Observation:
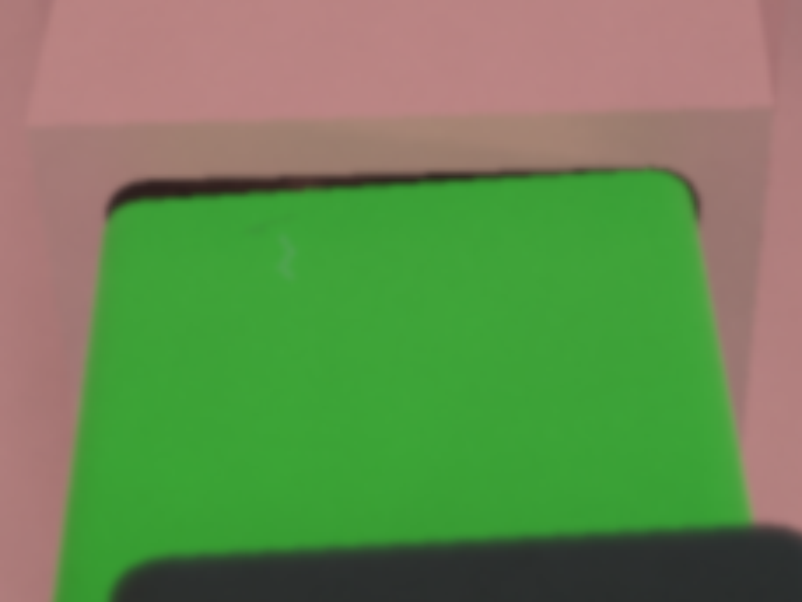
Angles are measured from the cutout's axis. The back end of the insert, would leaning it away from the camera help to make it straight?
Yes
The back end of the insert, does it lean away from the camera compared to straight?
No
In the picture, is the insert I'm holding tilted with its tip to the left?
Yes
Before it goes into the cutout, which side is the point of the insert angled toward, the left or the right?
It's angled toward the left.
